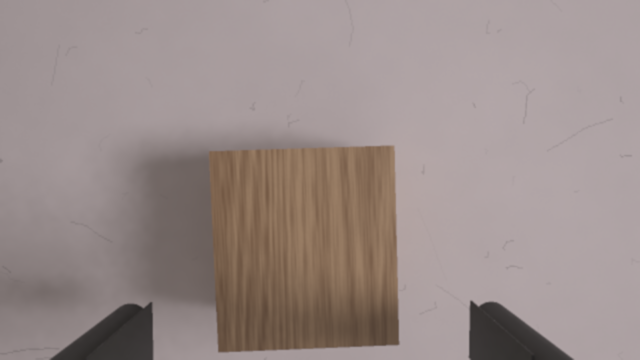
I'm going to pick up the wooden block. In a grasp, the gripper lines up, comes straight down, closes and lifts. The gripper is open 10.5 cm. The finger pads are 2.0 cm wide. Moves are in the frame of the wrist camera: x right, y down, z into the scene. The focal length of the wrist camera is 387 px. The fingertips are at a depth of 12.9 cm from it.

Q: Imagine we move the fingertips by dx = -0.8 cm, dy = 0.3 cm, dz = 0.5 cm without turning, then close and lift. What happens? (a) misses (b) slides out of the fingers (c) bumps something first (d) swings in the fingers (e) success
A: e

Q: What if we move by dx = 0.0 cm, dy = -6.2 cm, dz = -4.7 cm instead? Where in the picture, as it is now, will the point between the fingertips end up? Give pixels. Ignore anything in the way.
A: (308, 122)

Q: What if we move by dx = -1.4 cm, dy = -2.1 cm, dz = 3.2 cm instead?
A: (279, 250)

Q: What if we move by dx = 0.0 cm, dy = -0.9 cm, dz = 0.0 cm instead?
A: (312, 302)
